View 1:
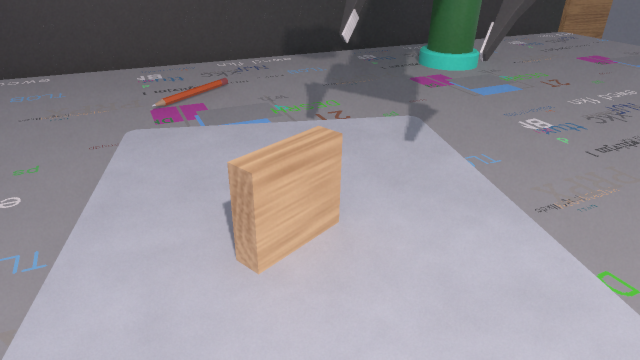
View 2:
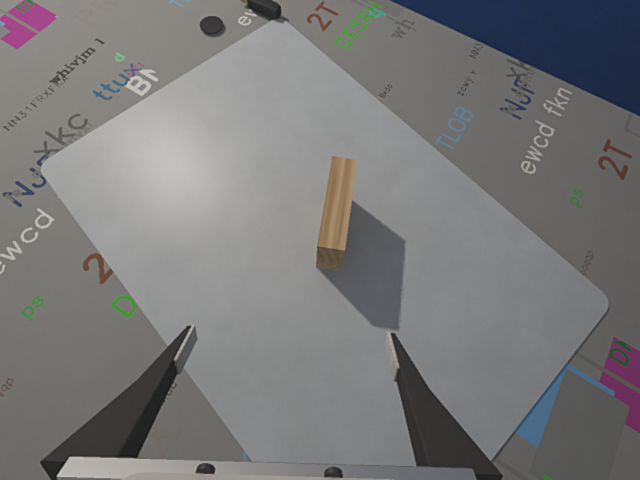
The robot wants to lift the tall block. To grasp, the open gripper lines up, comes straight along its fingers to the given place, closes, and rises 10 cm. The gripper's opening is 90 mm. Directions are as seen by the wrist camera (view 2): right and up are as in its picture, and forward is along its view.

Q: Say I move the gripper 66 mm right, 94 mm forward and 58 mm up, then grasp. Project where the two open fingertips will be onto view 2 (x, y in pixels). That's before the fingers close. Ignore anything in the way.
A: [330, 221] and [445, 226]

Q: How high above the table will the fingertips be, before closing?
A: 33 mm

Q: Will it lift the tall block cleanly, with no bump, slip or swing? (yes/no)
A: no
